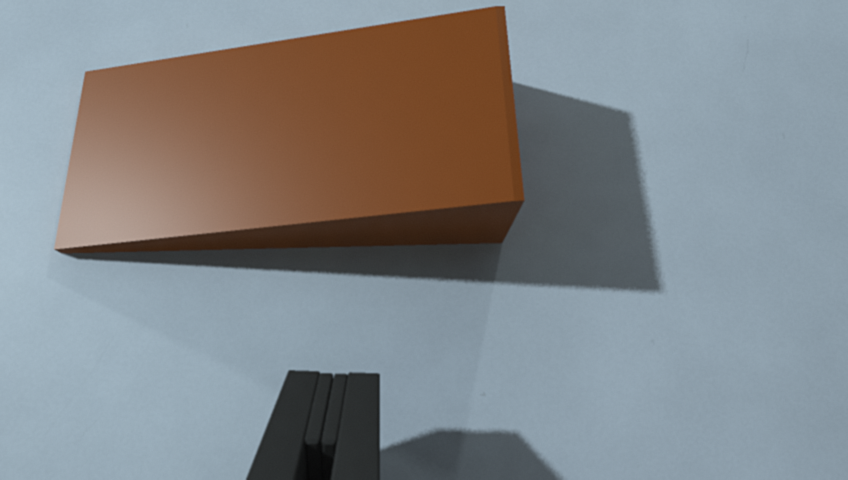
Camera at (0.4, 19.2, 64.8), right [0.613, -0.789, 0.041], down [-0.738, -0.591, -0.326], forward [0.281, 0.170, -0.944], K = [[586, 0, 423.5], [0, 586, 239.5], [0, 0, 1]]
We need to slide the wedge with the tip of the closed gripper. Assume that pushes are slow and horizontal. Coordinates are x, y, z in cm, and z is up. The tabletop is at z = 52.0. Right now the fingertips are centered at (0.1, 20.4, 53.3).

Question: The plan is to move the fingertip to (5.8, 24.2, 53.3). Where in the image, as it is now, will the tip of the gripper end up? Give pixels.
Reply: (375, 99)

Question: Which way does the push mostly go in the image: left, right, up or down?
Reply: up

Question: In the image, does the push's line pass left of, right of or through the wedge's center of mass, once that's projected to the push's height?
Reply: Right of it

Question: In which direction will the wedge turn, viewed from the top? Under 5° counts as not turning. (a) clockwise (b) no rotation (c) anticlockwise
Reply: c

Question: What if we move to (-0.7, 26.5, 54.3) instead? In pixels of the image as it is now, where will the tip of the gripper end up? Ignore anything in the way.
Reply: (54, 237)

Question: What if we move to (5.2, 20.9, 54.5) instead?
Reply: (485, 182)

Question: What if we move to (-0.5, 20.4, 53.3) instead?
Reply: (314, 444)
